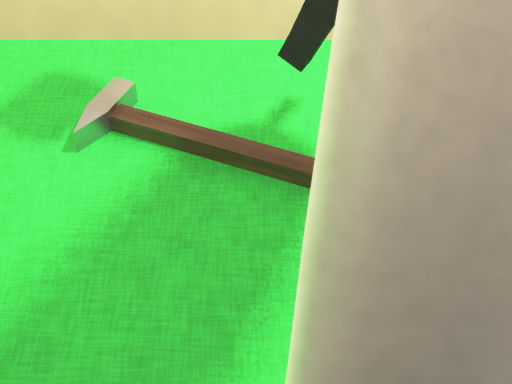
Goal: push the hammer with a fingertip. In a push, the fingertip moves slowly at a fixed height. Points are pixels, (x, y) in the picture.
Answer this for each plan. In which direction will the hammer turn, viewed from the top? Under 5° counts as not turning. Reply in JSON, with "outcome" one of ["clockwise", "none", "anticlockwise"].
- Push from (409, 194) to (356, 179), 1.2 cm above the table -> {"outcome": "none"}
